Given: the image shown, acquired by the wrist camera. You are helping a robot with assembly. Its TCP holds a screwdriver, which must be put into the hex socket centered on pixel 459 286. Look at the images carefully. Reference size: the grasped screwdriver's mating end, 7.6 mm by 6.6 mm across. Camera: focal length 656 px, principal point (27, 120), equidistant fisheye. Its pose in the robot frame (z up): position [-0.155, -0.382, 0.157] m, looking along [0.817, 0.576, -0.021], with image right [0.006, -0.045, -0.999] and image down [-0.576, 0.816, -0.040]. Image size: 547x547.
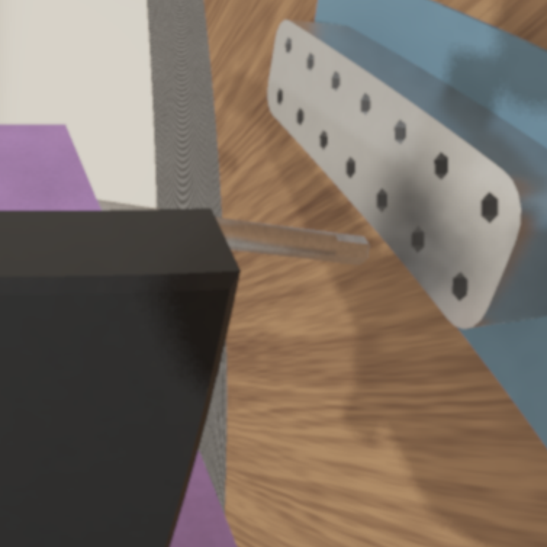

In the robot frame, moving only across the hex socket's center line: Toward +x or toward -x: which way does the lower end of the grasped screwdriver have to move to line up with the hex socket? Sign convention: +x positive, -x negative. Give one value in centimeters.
-1.16
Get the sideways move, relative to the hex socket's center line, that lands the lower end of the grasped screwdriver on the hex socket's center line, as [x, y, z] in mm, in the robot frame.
[-11.6, 3.6, 0.0]
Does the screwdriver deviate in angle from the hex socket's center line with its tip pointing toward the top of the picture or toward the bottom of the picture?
Down
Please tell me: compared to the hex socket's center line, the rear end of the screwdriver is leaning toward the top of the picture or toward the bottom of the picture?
Up
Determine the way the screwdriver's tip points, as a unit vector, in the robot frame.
[-0.11, 0.07, -0.99]
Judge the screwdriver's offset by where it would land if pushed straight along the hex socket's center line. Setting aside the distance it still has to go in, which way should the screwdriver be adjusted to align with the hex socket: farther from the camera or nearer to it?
Nearer
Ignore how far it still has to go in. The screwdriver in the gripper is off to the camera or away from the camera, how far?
Away from the camera, 5.0 mm.
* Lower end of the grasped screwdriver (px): (363, 251)
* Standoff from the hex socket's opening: 2.94 cm
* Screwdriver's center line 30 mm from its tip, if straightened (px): (260, 253)
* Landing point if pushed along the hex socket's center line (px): (448, 247)
